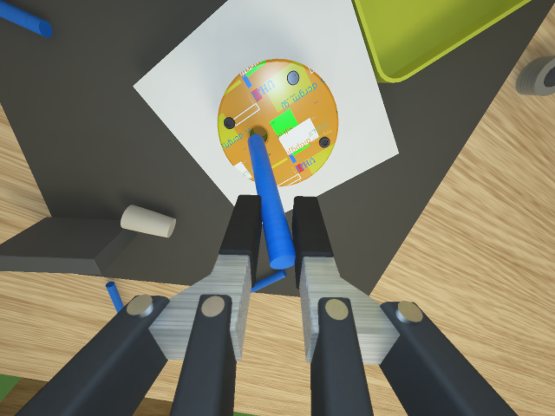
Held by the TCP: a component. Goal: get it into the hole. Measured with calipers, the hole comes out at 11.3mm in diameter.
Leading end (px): (255, 142)
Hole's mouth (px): (258, 136)
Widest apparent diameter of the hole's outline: 19 px
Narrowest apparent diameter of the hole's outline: 18 px
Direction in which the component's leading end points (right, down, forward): [-0.19, -0.74, 0.65]
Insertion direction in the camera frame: [-0.01, -0.52, 0.86]

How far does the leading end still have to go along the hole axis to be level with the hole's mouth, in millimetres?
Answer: Hard to tell from nearly end-on: roughly 0 to 14 mm. A look from the side would help.
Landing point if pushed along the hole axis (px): (256, 139)

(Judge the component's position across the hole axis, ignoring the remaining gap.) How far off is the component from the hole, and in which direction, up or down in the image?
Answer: 2.2 mm down

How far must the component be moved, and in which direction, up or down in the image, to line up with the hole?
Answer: 2.2 mm up

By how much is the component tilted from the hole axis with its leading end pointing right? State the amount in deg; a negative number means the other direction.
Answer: -10

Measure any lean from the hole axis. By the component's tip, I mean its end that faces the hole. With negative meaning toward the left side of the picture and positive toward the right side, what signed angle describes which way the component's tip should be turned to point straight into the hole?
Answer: +10°

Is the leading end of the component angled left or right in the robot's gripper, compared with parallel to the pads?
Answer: Left

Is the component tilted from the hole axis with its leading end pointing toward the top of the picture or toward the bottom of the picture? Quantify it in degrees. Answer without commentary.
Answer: Up, 17°
